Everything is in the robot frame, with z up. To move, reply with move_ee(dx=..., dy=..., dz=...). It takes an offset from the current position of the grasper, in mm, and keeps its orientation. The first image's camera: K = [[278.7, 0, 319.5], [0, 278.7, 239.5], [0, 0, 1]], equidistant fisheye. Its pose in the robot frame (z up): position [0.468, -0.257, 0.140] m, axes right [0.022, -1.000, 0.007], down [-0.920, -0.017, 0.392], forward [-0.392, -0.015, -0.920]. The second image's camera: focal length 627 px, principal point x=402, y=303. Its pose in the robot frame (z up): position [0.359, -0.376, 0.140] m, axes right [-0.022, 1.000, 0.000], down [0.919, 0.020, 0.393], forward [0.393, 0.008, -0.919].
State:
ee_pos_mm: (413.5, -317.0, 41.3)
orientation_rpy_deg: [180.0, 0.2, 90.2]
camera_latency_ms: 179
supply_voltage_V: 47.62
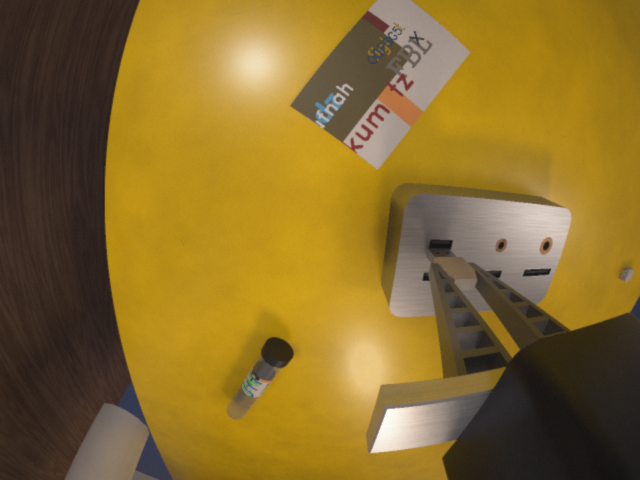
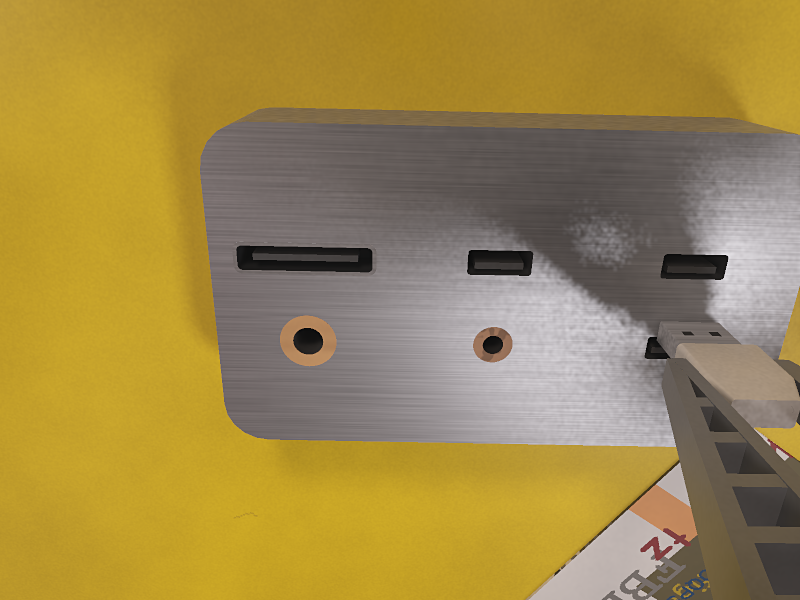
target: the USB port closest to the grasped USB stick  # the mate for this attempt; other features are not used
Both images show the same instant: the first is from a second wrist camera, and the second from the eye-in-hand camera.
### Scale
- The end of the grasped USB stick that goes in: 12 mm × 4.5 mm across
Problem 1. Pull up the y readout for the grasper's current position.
-317.0 mm
